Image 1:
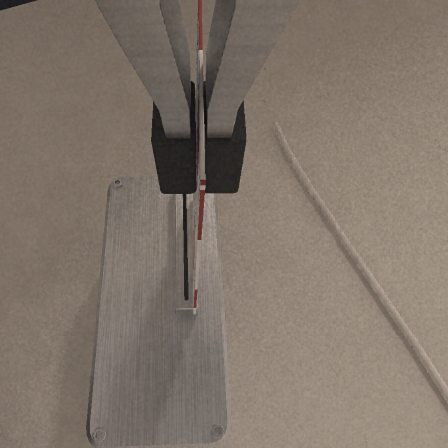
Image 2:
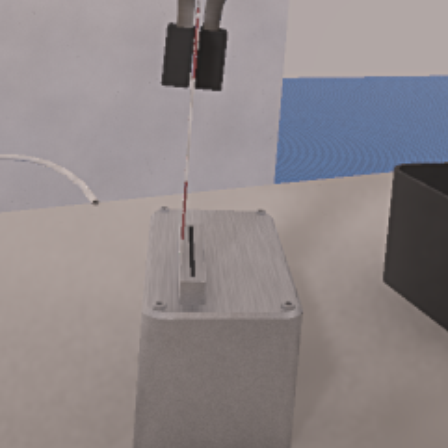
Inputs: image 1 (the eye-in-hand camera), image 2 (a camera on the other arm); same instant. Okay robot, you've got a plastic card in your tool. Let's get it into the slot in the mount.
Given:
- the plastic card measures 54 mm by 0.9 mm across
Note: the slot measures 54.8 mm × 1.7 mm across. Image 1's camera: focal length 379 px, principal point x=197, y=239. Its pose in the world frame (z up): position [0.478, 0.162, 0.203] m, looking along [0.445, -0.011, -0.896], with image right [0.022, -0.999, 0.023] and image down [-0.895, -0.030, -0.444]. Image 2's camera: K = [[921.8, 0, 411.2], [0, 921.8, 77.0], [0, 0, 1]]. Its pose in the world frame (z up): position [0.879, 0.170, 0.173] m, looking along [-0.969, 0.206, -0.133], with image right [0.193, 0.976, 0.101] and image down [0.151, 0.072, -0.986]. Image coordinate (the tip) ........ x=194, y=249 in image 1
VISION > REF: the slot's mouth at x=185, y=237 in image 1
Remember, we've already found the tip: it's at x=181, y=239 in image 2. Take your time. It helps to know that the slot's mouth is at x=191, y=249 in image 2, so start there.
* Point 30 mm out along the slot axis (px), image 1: x=185, y=199
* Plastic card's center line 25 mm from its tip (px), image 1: x=195, y=220
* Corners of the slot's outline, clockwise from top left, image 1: x=182, y=185, x=186, y=185, x=188, y=298, x=184, y=298
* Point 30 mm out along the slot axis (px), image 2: x=197, y=168
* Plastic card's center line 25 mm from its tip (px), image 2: x=186, y=173
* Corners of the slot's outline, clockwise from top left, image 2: x=188, y=226, x=192, y=226, x=195, y=276, x=190, y=276
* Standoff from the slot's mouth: 2 mm
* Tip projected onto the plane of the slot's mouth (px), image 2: x=181, y=243
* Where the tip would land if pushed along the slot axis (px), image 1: x=194, y=251
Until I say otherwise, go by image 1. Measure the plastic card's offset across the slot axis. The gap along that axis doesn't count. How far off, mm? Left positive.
-4 mm
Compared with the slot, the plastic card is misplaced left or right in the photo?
Right
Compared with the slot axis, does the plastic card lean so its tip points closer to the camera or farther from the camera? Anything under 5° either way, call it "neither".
neither
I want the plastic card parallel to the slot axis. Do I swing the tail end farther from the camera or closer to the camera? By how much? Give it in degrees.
0°
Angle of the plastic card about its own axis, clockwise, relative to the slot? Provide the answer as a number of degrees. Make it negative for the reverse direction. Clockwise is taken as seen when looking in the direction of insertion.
1
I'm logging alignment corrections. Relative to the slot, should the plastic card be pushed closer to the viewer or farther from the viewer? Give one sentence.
It should be pushed farther from the viewer.
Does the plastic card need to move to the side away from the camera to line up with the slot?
Yes
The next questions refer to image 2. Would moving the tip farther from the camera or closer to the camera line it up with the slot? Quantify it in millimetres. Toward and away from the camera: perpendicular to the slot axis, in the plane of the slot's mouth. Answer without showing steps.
6 mm closer
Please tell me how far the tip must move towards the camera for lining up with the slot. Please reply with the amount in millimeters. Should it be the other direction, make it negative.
6
